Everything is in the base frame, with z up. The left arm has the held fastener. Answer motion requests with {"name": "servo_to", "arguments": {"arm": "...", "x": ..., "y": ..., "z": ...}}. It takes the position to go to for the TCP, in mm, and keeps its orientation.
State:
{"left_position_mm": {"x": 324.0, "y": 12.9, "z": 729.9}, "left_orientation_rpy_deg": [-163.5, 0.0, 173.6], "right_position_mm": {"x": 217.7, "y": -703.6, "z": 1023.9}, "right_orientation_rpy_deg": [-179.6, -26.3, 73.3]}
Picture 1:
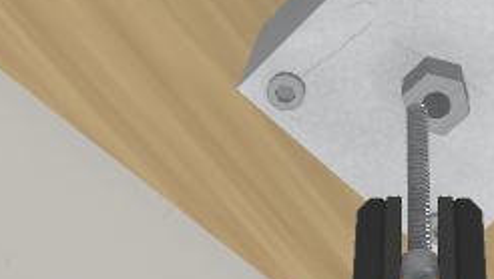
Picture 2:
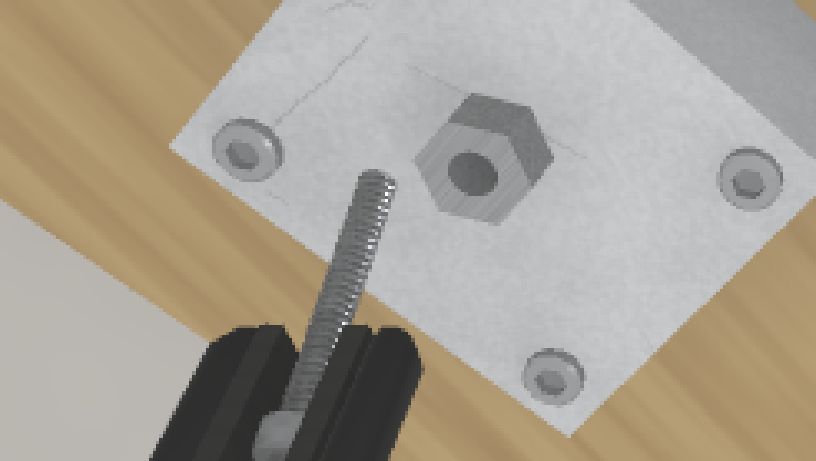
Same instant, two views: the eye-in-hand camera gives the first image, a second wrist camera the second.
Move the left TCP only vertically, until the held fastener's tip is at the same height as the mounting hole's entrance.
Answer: {"name": "servo_to", "arguments": {"arm": "left", "x": 324.0, "y": 12.9, "z": 717.9}}
